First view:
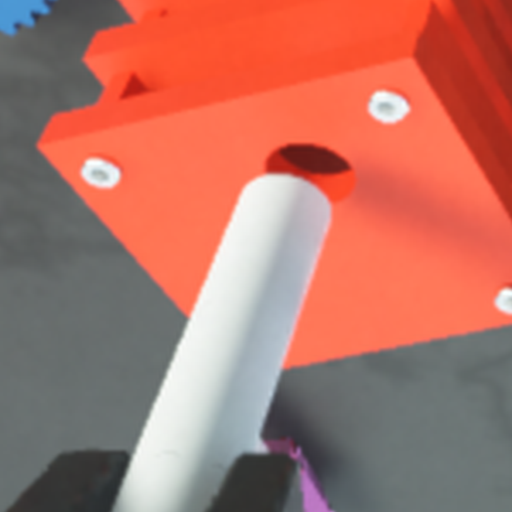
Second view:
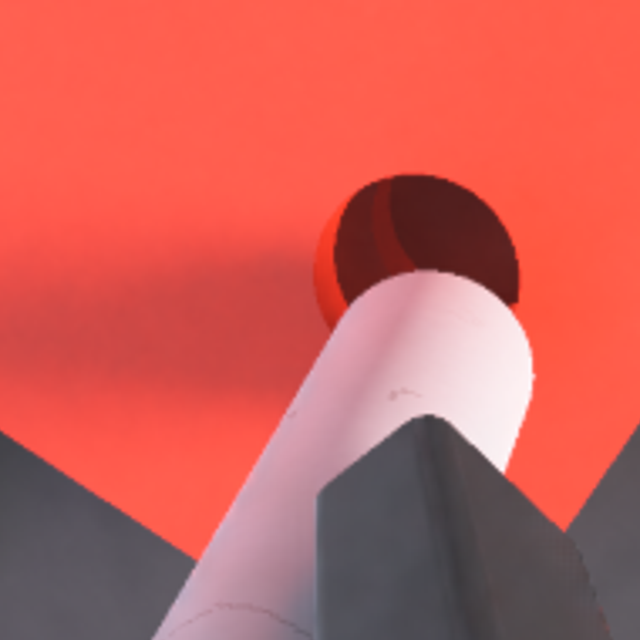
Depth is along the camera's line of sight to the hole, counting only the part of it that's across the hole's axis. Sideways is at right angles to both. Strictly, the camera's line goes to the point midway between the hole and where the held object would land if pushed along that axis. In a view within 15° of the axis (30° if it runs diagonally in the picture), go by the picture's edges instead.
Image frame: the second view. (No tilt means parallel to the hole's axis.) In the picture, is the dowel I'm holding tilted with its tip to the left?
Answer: Yes

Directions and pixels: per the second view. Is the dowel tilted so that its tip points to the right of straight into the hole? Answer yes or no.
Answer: no

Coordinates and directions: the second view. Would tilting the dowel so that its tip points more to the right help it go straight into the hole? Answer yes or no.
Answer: yes

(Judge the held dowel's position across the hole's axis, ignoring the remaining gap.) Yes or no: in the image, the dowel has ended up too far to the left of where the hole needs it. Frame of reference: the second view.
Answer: No

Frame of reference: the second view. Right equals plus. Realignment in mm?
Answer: -2.4 mm

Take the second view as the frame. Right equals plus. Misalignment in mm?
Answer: 2.4 mm

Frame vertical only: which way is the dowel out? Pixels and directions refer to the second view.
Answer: Toward the bottom

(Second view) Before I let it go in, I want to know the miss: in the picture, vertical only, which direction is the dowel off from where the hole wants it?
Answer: Down

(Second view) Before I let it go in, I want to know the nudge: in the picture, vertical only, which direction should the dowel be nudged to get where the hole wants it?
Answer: Up

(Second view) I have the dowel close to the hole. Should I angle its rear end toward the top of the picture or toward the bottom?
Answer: Top

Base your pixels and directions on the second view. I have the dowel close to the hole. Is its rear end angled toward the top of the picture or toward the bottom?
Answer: Bottom

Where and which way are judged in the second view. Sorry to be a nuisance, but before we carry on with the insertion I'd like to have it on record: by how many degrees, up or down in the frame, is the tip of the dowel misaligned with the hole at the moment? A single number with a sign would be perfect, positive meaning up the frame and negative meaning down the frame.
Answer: +3°
